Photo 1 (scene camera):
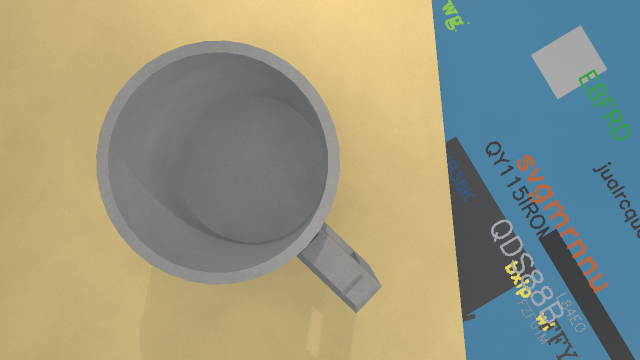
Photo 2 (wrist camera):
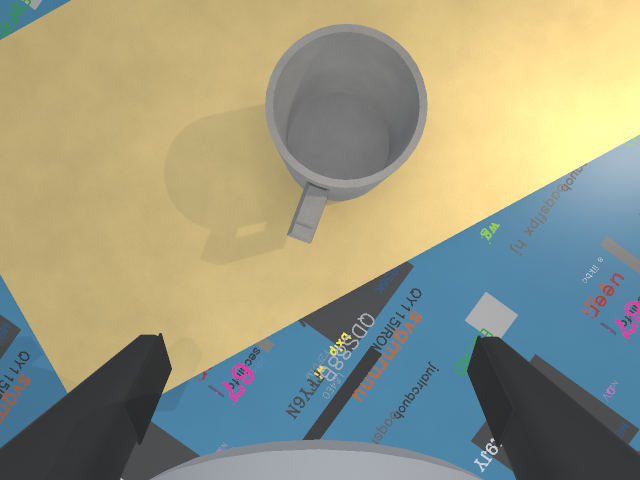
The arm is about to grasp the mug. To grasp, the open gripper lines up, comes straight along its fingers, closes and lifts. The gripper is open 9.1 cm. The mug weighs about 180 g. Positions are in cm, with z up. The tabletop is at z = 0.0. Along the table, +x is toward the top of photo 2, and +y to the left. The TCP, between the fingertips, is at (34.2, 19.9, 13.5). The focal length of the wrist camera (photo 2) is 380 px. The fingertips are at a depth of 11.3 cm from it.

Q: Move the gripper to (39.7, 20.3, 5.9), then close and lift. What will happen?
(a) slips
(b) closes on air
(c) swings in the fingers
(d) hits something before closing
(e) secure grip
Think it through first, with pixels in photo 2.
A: Open fingertips: (221, 193) and (404, 194)
Their height above the table: 5.9 cm
Way in: clear.
The fingers overlap it by 1.3 cm from their tips.
Width at the pads: 1.4 cm
Once gripped, the pads press on it head-on.
Weight: about 180 g
Center of mass: (337, 142)
The pads can hold that.
Answer: e

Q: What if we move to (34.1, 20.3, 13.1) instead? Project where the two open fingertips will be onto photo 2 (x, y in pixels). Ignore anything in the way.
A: (161, 351) and (453, 353)

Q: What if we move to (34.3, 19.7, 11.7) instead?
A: (196, 332) and (459, 334)

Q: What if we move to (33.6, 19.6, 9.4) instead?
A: (216, 334) and (439, 335)

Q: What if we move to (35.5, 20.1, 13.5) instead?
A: (162, 307) and (467, 309)
